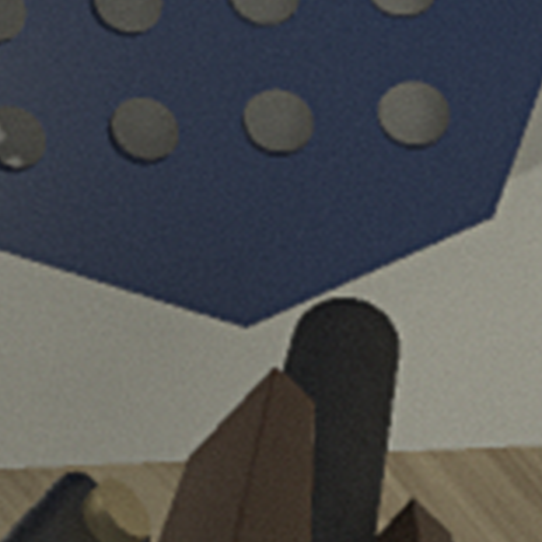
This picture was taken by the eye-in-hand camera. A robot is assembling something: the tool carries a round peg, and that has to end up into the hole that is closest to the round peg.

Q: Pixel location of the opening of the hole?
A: [413, 116]

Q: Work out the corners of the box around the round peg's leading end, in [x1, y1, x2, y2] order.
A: [291, 296, 400, 395]

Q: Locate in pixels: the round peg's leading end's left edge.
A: [292, 336]

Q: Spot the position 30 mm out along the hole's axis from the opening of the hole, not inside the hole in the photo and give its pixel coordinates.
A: [402, 182]

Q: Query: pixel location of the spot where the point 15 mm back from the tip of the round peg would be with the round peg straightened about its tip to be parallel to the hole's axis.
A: [330, 419]

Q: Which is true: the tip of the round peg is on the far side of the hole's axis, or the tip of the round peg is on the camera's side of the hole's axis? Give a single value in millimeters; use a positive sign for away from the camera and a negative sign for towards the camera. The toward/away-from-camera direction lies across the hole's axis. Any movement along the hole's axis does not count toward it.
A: -2.5

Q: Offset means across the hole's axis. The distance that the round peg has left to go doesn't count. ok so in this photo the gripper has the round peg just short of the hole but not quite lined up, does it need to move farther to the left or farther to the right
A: farther to the right

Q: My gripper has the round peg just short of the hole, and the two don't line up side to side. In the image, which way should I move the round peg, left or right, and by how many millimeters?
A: Right, 4.0 mm
